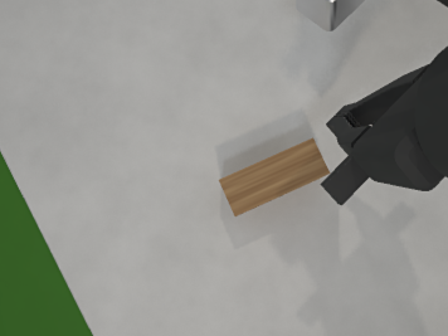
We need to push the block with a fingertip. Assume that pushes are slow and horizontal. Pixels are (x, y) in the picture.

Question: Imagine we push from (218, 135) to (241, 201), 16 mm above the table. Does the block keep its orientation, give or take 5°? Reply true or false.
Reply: false
